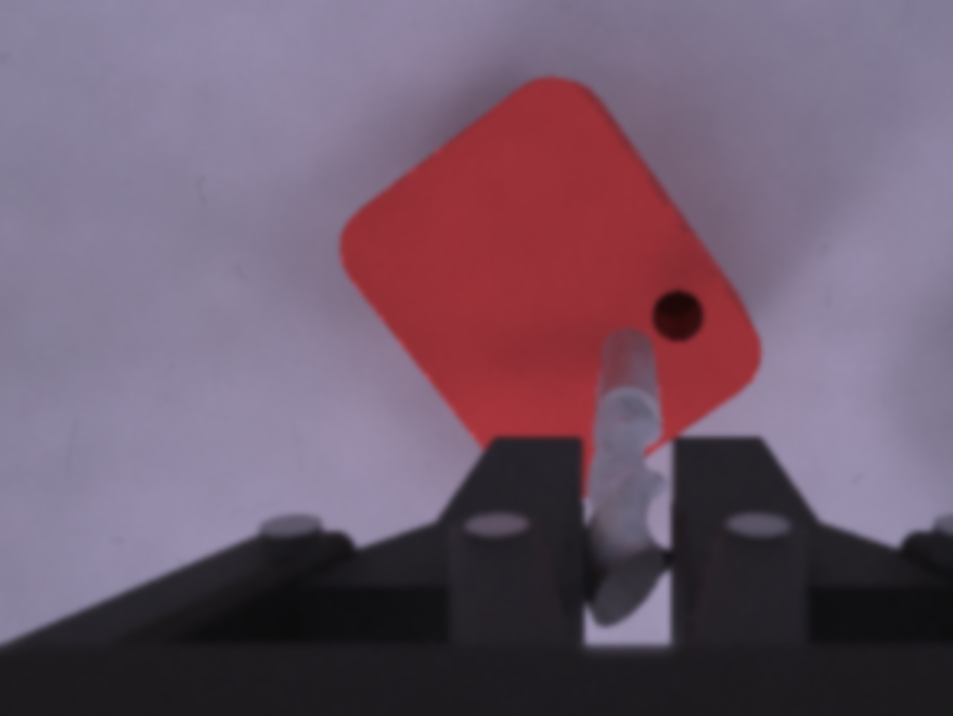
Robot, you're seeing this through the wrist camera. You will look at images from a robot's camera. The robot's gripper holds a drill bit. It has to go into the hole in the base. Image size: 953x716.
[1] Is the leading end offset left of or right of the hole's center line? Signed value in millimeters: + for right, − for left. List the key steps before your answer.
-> Leading end at [627, 352], hole at [678, 316]
Gap along the axis ≈ 7.2 mm
Pushed straight in, it lands at [628, 344]
Its miss has a component of 49.5 px left
Scale that way ≈ 5.21 px/mm
Offset = 49.5 / 5.21 = 9.5 mm
=> -9.5
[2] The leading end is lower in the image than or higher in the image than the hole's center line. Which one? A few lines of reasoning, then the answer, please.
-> Leading end at [627, 352], hole at [678, 316]
Gap along the axis ≈ 7.2 mm
Pushed straight in, it lands at [628, 344]
Its miss has a component of 28.4 px down in the image
Scale that way ≈ 5.12 px/mm
Offset = 28.4 / 5.12 = 5.5 mm
=> Lower
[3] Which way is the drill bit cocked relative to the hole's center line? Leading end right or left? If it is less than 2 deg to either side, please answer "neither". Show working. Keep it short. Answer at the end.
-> Leading end at [627, 352]
50 mm back along its center line: [627, 420]
If it were straight, that would be at [622, 424]
The difference has a component of 5.2 px right
At about 6.86 px/mm, that's 5.2 / 6.86 = 0.8 mm
Its back end leans asin(0.8 / 50) = 1° that way, so its leading end points left
=> neither
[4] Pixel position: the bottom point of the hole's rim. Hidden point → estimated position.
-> [677, 342]
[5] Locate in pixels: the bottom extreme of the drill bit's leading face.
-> [627, 372]
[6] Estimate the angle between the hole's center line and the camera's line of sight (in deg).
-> 11 deg
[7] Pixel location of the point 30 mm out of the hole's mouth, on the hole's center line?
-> [682, 348]
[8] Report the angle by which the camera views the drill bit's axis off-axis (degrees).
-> 11 deg
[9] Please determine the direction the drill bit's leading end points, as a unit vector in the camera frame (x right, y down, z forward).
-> [0.00, -0.22, 0.97]
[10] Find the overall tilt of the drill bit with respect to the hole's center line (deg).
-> 1 deg
